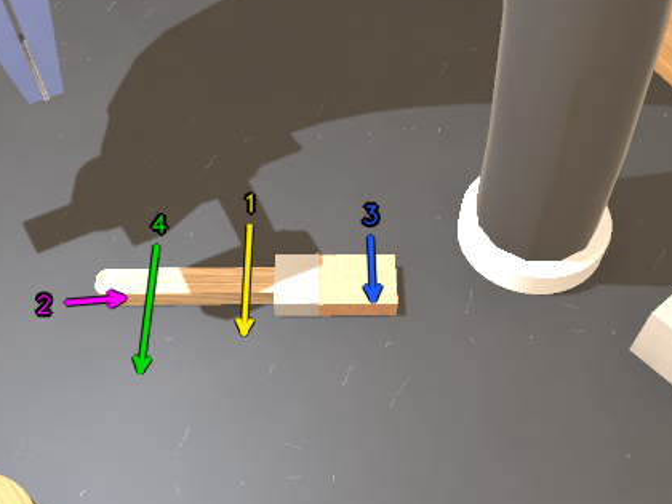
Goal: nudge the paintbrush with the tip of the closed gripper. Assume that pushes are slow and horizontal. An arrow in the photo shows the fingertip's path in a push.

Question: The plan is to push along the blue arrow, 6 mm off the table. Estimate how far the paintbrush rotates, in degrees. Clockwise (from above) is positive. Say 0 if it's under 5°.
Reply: 20
